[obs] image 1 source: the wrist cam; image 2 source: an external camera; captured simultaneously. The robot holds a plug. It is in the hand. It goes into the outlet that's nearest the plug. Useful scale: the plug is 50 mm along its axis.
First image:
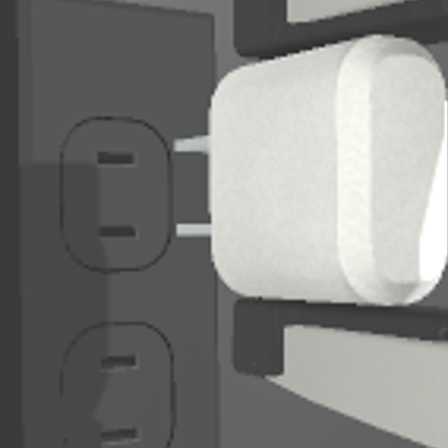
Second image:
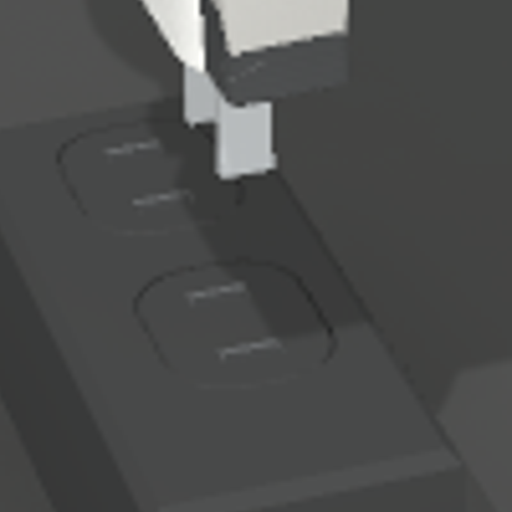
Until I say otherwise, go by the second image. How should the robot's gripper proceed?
It's lined up and straight, so push it straight in.
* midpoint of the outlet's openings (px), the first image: (117, 195)
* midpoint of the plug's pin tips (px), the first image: (192, 188)
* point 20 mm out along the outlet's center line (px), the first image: (175, 189)
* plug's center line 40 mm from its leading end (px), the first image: (356, 173)
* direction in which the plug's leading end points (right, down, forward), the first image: [-0.58, 0.00, 0.81]
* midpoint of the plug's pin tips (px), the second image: (228, 145)
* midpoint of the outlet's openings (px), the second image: (234, 323)
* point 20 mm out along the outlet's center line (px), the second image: (229, 183)
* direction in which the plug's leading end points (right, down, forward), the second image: [0.06, 0.89, 0.44]
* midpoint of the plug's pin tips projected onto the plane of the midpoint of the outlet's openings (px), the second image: (234, 322)
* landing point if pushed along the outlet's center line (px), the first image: (117, 195)
